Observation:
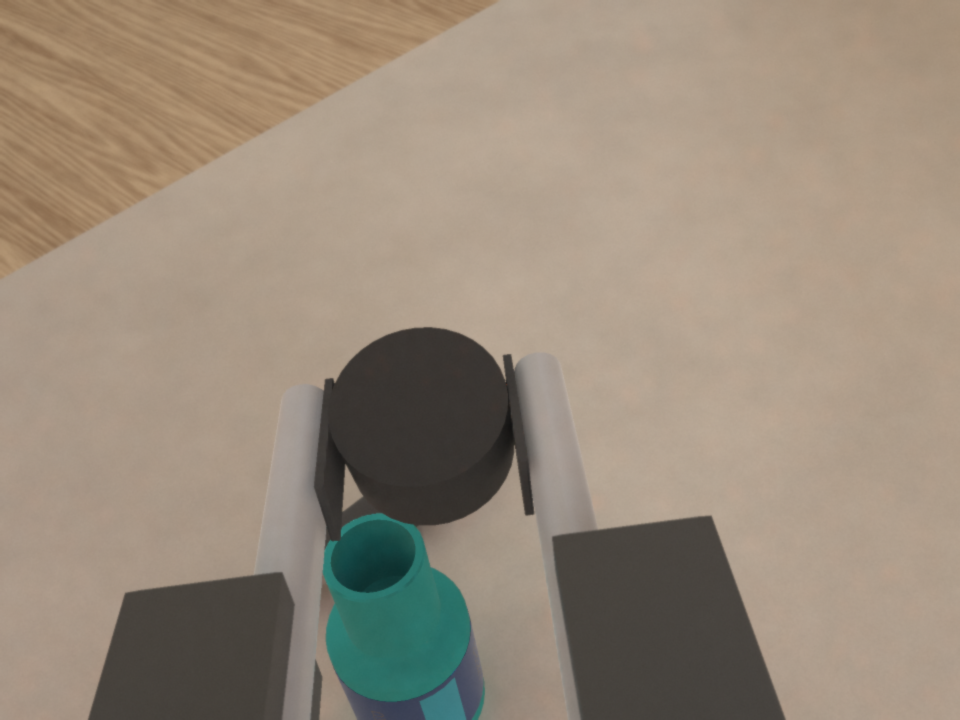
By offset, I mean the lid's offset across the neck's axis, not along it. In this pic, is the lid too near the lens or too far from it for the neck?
Too near

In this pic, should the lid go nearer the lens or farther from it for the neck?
Farther

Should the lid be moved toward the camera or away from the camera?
away from the camera

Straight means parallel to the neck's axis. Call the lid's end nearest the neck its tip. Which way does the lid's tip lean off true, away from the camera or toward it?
Away

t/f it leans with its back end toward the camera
true

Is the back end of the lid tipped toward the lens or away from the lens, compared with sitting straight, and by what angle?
Toward the lens, 14°

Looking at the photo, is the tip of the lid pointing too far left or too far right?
It's pointing too far right.

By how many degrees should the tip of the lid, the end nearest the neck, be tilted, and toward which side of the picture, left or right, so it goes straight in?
3° to the left

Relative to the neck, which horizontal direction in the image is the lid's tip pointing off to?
Right

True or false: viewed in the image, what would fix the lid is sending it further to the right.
False

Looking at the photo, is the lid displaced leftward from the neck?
No

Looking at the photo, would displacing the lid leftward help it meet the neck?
Yes
